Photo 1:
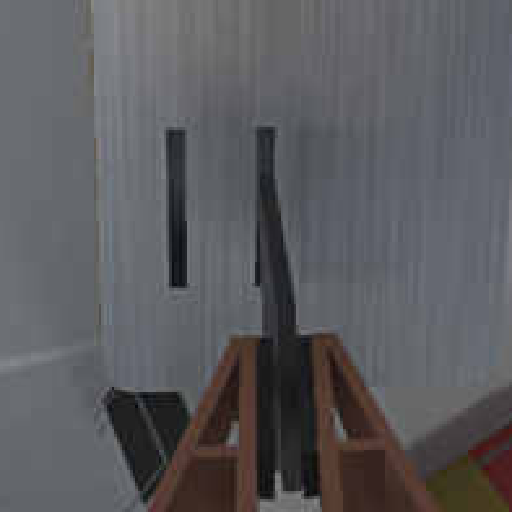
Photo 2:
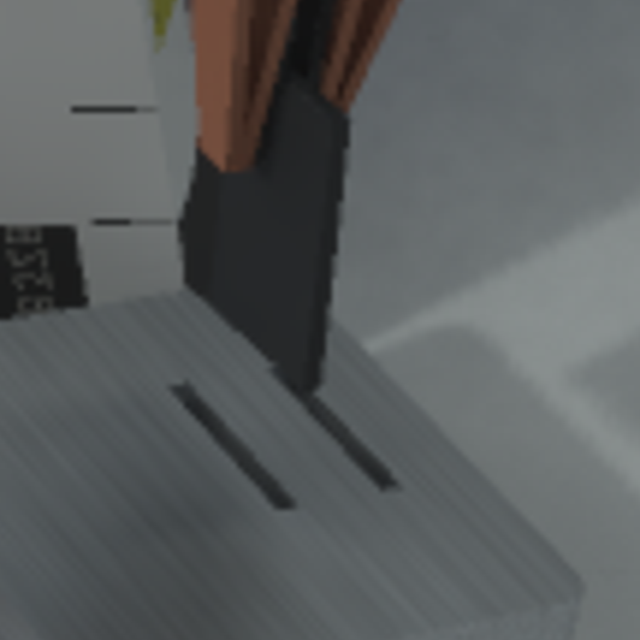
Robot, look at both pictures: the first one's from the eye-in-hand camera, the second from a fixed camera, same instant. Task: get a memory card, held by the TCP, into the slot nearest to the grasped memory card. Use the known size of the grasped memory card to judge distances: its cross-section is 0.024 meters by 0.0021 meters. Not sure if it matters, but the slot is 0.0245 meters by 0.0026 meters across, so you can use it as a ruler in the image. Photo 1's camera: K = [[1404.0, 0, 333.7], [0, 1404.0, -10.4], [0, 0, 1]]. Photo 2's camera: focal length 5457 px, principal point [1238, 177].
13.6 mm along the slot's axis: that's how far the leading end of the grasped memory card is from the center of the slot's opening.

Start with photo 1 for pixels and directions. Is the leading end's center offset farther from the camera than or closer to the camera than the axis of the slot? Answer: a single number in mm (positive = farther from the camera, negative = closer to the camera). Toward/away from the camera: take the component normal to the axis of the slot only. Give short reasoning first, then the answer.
Photo 1: leading end at [268, 255], slot at [264, 208]
Photo 2: leading end at [250, 336], slot at [232, 446]
Let g be the gap along the axis, d the offset away from photo 1's camera, and s the offset to the right in photo 1
s ≈ 0.0 mm
In photo 1 it looks 6.1 mm out along the axis: 0.44 g + 0.9 d = 6.1
In photo 2 it looks 11.5 mm out along the axis: 0.84 g + 0.43 d - 0.33 s = 11.5
Solving: g = 13.6 mm, d = 0.1 mm
=> 0.1
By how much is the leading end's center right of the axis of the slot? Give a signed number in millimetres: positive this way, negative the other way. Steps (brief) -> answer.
Leading end at [268, 255], slot at [264, 208]
Gap along the axis ≈ 13.6 mm
Pushed straight in, it lands at [265, 209]
Its miss has a component of 0.2 px right
Scale that way ≈ 7.15 px/mm
Offset = 0.2 / 7.15 = 0.0 mm
=> 0.0
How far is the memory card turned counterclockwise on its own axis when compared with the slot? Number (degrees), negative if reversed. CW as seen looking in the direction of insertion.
2
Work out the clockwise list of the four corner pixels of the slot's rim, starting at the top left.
[256, 127], [275, 127], [273, 286], [255, 286]
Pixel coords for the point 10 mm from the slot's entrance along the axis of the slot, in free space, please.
[267, 241]
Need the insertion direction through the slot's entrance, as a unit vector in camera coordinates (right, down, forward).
[-0.08, -0.30, 0.95]
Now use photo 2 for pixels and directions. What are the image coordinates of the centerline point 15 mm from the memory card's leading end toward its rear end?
[264, 210]
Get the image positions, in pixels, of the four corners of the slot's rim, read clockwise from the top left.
[166, 386], [188, 383], [300, 506], [278, 511]
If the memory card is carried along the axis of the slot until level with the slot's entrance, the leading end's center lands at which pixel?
[232, 445]
